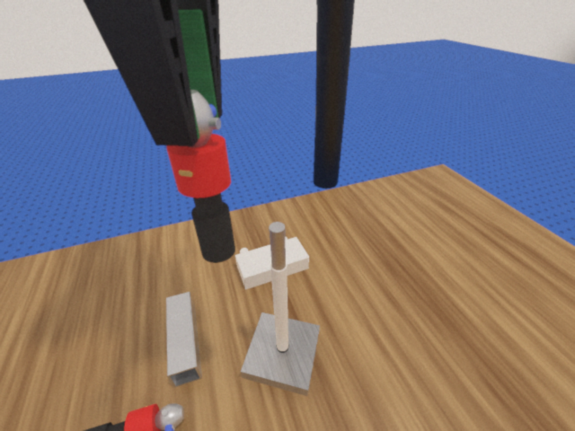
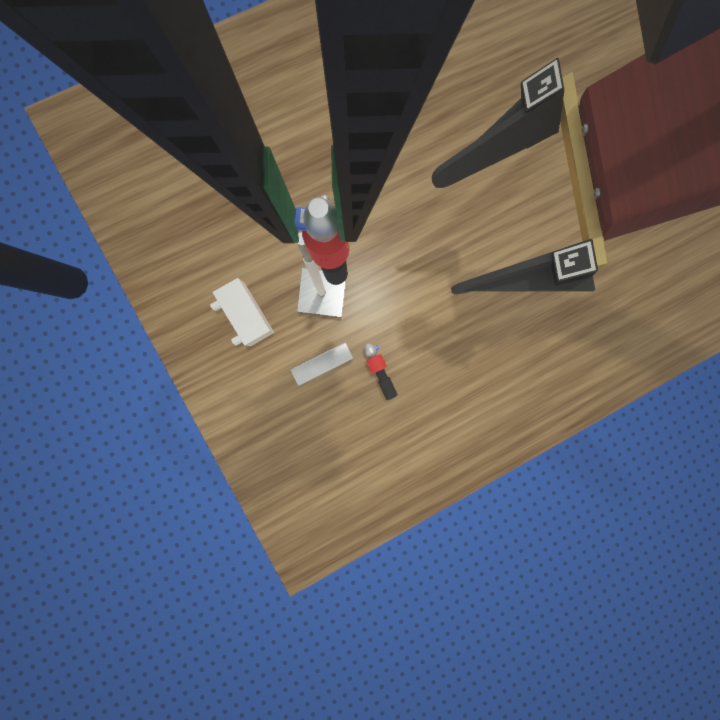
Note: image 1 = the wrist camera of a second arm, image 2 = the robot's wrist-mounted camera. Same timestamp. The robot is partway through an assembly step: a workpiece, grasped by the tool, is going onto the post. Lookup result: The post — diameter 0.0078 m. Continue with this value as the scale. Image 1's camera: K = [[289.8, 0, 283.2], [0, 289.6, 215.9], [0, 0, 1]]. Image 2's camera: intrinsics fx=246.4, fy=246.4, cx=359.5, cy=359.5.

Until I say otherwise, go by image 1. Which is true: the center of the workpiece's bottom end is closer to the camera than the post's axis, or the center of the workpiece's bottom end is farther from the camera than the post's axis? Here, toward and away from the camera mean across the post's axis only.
closer
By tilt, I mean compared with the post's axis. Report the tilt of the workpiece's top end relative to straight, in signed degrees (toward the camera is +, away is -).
-2.7°
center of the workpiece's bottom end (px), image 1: [218, 251]
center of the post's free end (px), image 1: [277, 227]
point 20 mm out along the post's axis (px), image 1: [275, 193]
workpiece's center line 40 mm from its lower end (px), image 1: [201, 169]
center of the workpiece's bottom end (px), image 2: [336, 273]
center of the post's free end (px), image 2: [301, 238]
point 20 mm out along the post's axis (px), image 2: [294, 220]
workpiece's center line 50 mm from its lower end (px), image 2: [324, 231]
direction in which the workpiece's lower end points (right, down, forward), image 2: [0.00, 0.00, 1.00]
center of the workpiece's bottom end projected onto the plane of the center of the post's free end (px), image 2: [336, 274]
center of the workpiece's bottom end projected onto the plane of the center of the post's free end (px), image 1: [219, 254]
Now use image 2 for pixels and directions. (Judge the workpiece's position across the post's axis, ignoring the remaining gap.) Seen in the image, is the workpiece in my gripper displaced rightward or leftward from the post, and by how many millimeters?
Rightward, 14.9 mm
